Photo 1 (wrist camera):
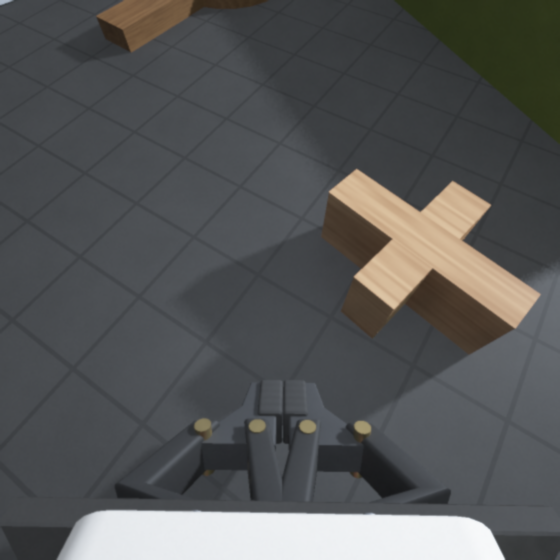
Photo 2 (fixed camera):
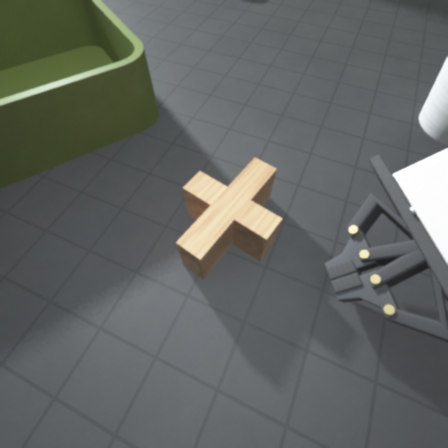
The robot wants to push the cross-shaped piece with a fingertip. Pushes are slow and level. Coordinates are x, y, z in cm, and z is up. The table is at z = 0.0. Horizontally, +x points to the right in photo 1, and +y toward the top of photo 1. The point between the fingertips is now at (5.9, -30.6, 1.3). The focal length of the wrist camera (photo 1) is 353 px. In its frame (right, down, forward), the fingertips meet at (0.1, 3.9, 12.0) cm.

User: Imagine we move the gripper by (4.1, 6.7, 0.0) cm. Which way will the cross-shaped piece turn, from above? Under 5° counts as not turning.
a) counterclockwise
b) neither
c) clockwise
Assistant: c

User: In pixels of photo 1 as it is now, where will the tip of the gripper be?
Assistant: (378, 232)

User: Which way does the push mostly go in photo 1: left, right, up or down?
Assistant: up

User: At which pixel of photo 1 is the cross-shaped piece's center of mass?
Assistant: (412, 260)

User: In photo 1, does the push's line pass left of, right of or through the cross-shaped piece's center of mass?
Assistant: Left of it
